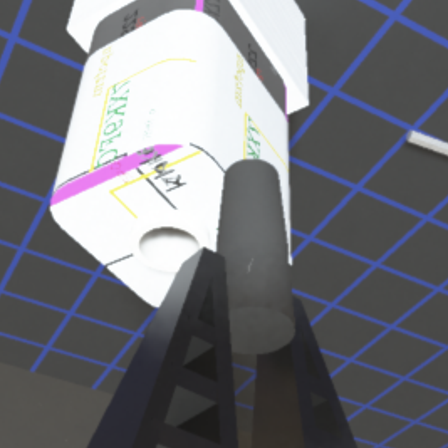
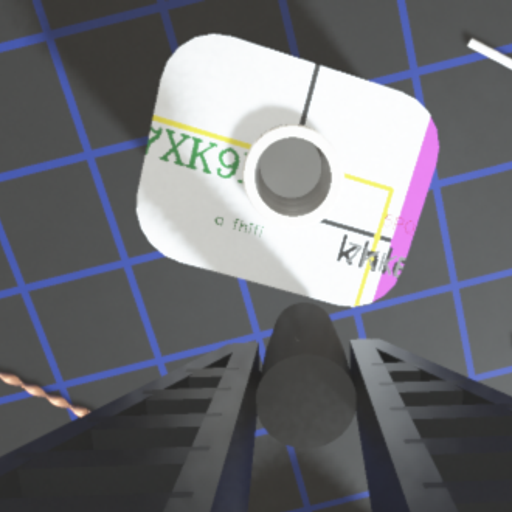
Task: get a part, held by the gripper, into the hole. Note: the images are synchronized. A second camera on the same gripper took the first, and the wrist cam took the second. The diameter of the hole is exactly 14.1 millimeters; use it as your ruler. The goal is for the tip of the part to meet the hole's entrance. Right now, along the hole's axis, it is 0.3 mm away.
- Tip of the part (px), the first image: (251, 178)
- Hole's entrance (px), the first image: (169, 247)
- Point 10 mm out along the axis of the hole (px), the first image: (165, 282)
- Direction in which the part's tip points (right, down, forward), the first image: [0.00, -0.76, 0.65]
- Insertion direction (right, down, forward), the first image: [0.02, -0.76, 0.65]
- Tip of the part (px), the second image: (304, 331)
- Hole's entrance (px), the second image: (293, 177)
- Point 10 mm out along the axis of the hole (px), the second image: (294, 181)
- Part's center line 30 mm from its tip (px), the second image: (305, 385)
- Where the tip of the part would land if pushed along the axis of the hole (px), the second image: (304, 330)
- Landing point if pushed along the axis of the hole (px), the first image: (251, 177)
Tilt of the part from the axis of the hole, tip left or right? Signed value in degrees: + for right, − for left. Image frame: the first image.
-1
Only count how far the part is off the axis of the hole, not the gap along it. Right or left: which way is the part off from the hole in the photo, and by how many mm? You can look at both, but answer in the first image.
Right, 16.4 mm
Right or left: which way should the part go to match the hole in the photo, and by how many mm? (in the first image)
Left, 16.4 mm
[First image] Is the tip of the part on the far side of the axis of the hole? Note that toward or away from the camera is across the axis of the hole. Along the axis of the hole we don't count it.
No
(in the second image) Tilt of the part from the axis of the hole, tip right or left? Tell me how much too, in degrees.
Right, 1°
